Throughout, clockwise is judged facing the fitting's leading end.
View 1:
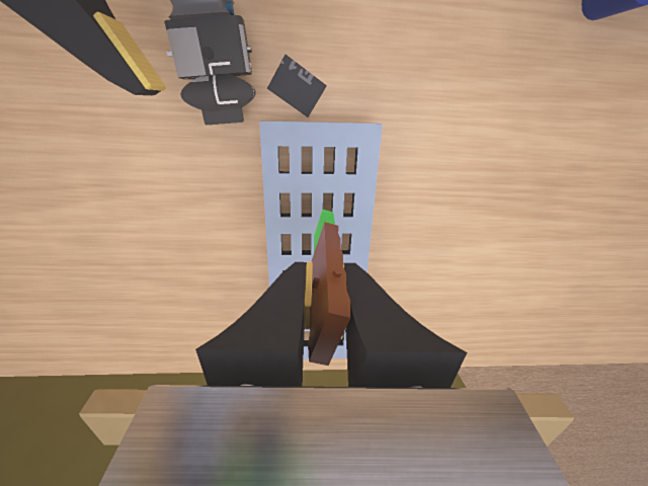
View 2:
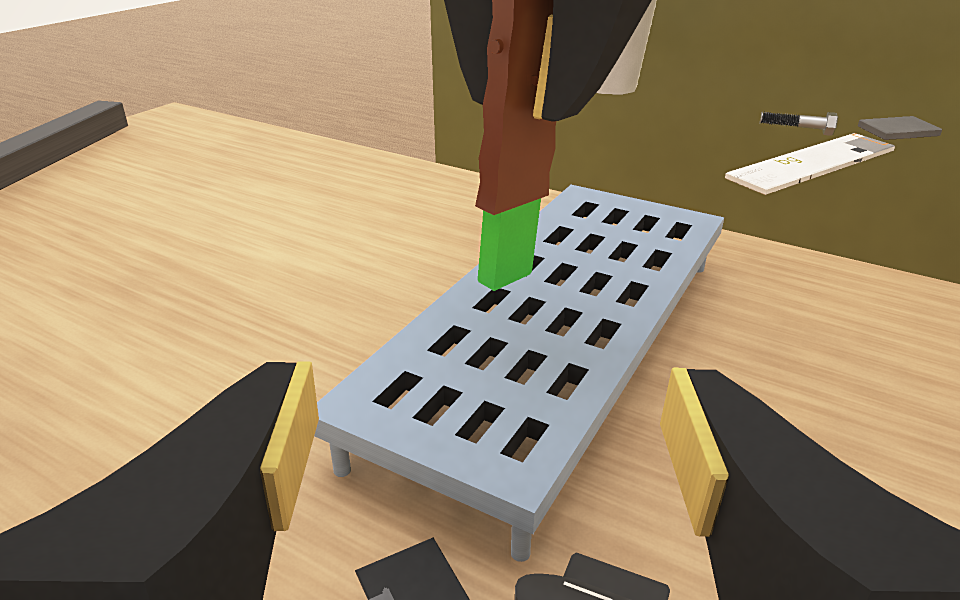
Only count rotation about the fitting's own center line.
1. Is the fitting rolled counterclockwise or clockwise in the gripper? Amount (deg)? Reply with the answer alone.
Counterclockwise, 15°
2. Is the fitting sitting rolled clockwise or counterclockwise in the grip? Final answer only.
Counterclockwise
